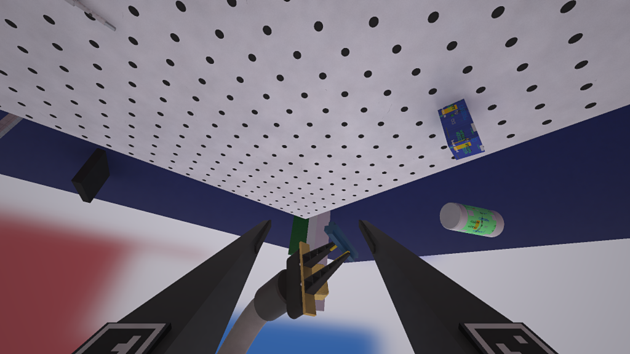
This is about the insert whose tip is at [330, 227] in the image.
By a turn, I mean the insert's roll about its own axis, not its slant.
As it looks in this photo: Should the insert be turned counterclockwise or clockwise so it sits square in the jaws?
Counterclockwise
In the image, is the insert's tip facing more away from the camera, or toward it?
Toward
